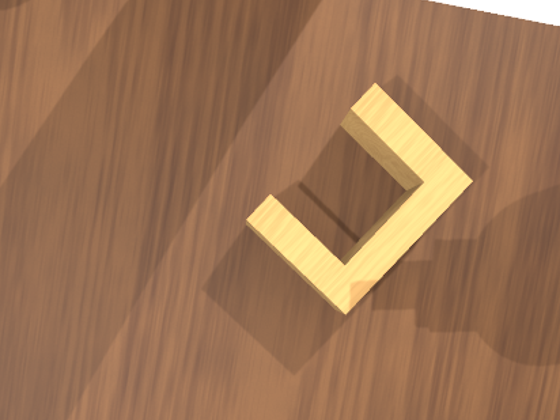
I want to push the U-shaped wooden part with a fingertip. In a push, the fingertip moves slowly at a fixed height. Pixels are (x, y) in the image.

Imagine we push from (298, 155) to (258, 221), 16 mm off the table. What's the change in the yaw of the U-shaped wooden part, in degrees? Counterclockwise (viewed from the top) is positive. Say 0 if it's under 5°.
18
